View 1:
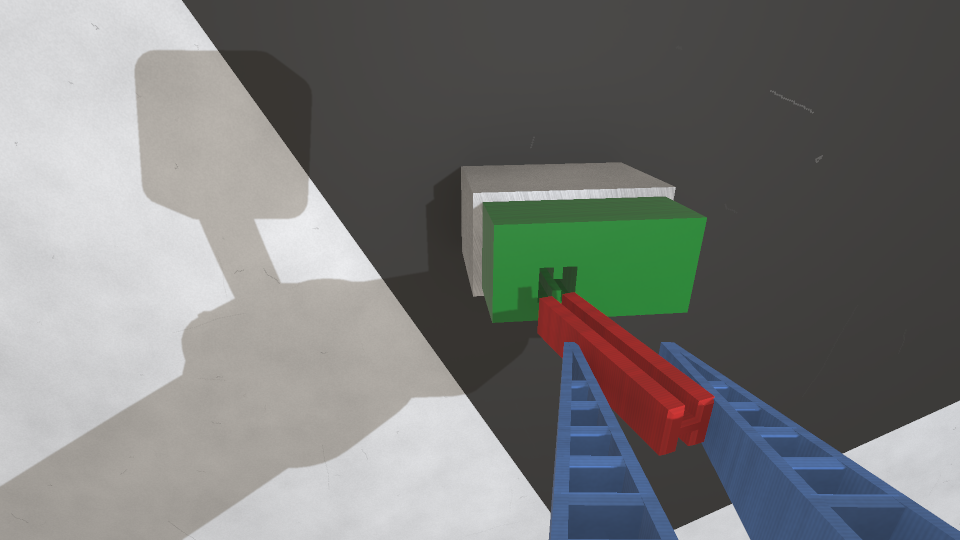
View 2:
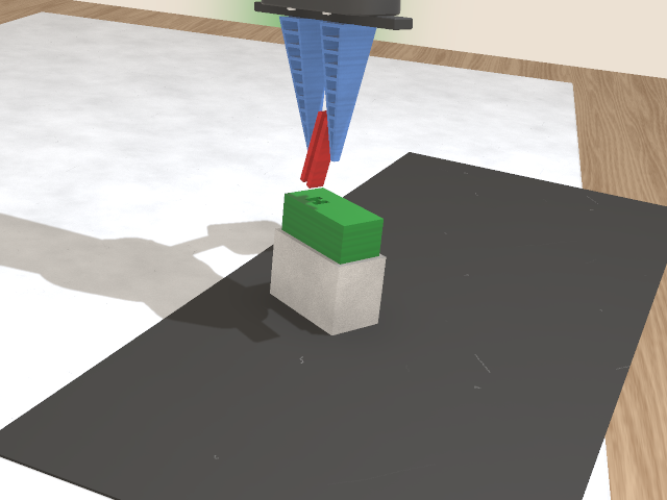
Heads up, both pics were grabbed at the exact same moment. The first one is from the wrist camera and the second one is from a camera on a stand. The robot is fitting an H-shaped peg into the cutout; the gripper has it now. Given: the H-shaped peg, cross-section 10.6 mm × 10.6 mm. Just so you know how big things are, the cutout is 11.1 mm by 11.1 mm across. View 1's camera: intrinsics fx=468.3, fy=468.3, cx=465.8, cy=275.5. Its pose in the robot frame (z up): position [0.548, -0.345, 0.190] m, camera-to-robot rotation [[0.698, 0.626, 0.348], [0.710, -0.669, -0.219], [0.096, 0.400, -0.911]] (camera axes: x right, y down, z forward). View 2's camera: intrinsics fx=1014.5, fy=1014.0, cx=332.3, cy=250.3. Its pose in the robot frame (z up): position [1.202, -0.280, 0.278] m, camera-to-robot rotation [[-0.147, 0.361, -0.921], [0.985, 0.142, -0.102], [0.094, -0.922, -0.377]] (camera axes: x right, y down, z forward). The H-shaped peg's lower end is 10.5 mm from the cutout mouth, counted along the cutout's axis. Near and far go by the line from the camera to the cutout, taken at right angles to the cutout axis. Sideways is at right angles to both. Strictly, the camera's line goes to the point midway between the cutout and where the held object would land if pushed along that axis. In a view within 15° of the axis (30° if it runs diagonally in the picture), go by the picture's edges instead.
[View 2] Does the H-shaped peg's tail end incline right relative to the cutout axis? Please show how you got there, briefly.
Tip at (311, 183)
30 mm back along its center line: (323, 141)
If it were straight, that would be at (315, 136)
The difference has a component of 7.8 px right
At about 1.66 px/mm, that's 7.8 / 1.66 = 4.7 mm
Its tail end leans asin(4.7 / 30) = 9° that way, so its tip points left
Final answer: Yes
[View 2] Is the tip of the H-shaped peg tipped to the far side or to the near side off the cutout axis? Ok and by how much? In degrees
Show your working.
If it were straight, the H-shaped peg would be seen about 72° from end-on
It's seen about 60° from end-on
Its tail end leans 72 - 60 = 12° to the near side, so its tip points to the far side
Final answer: Far side, 12°
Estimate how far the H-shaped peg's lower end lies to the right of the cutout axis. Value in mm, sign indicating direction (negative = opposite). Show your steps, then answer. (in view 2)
Tip at (311, 183), cutout at (317, 200)
Gap along the axis ≈ 10.5 mm
Pushed straight in, it lands at (309, 199)
Its miss has a component of 7.4 px left
Scale that way ≈ 1.62 px/mm
Offset = 7.4 / 1.62 = 4.6 mm
Final answer: -4.6
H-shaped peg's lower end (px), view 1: (554, 311)
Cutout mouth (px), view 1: (557, 284)
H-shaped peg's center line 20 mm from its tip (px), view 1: (597, 348)
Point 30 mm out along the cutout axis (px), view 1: (592, 338)
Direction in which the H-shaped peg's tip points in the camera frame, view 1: [-0.35, -0.38, 0.86]
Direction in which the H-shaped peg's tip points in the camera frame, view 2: [-0.24, 0.80, 0.55]
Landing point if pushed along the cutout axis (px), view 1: (544, 294)
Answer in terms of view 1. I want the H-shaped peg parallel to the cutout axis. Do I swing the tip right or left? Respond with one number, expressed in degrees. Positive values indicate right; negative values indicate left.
13
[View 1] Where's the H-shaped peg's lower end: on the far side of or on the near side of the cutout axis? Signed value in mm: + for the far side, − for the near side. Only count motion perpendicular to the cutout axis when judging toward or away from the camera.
0.8
